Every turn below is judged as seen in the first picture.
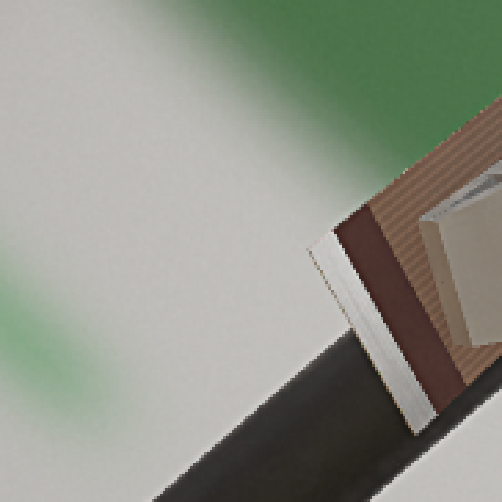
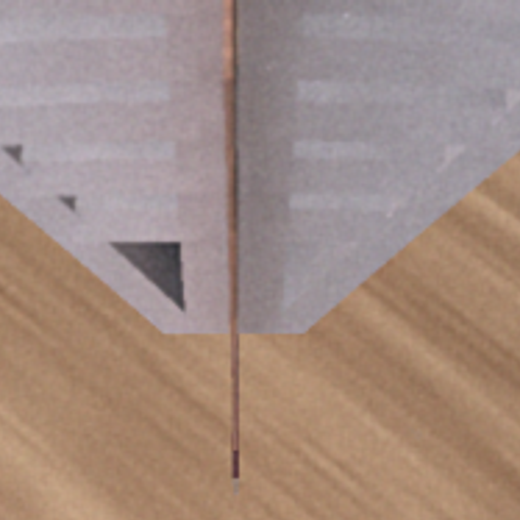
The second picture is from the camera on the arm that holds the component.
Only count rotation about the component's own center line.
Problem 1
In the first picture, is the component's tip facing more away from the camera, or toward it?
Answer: Toward
